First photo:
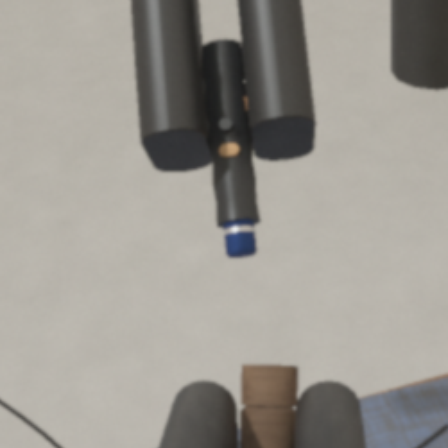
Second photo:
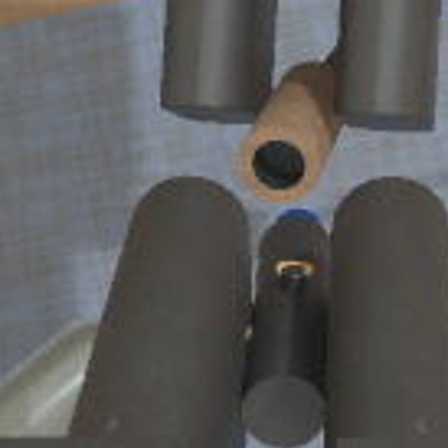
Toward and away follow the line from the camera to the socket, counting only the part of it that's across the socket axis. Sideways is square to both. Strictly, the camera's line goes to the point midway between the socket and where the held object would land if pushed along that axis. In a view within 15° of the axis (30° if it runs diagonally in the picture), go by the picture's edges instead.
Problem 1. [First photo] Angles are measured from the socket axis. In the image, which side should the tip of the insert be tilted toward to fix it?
Left
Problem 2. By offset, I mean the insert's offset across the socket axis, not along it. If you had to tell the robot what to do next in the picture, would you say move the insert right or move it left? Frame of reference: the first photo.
I'd say move it right.
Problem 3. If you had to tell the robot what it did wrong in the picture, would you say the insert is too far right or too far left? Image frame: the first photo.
I'd say it's too far left.
